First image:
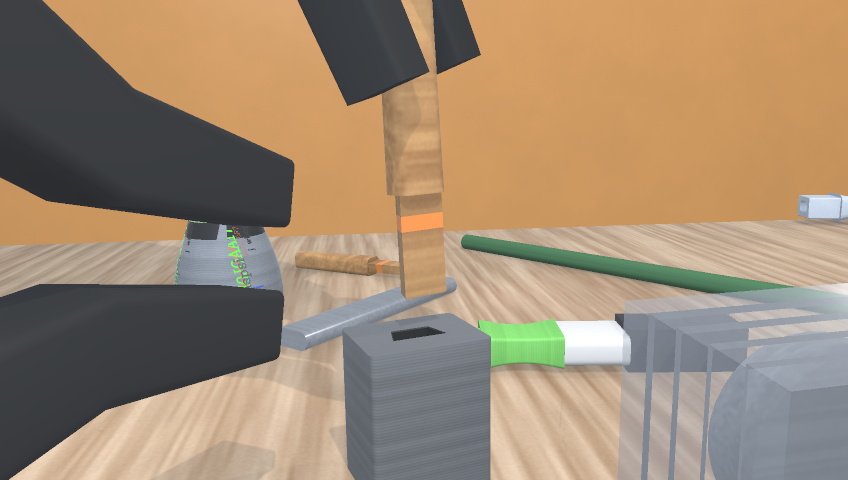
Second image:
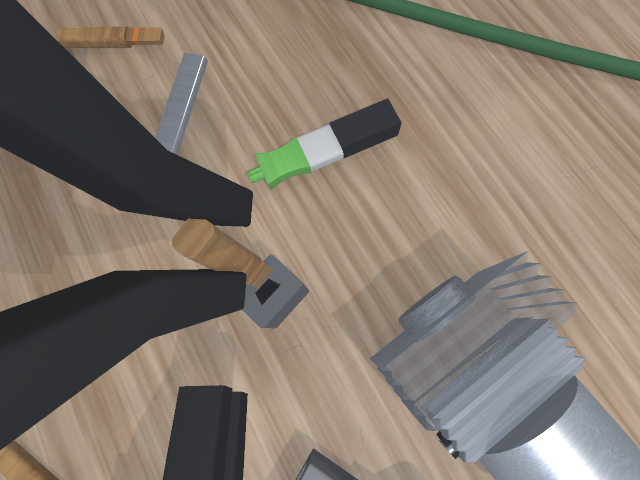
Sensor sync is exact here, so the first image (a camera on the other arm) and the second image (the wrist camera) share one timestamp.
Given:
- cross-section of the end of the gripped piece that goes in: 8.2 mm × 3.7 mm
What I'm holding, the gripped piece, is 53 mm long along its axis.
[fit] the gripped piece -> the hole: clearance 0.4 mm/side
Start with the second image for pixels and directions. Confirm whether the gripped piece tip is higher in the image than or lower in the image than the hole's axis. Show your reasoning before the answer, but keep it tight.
Tip at [261, 275], hole at [266, 290]
Gap along the axis ≈ 5.7 mm
Pushed straight in, it lands at [265, 278]
Its miss has a component of 12.2 px toward the top of the picture
Scale that way ≈ 2.82 px/mm
Offset = 12.2 / 2.82 = 4.3 mm
=> higher
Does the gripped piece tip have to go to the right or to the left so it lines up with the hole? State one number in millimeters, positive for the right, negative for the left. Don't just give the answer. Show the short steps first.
Tip at [261, 275], hole at [266, 290]
Gap along the axis ≈ 5.7 mm
Pushed straight in, it lands at [265, 278]
Its miss has a component of 1.9 px to the left
Scale that way ≈ 2.79 px/mm
Offset = 1.9 / 2.79 = 0.7 mm
=> 0.7
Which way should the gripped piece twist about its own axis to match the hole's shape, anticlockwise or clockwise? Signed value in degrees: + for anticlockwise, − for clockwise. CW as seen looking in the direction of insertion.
-7
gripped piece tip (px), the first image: [421, 293]
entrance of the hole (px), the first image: [414, 332]
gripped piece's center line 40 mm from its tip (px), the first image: [407, 59]
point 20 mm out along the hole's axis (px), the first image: [412, 216]
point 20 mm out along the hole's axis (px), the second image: [253, 283]
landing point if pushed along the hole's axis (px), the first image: [421, 325]
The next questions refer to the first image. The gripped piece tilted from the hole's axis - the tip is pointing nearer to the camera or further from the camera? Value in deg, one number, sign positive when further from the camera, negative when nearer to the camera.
-1
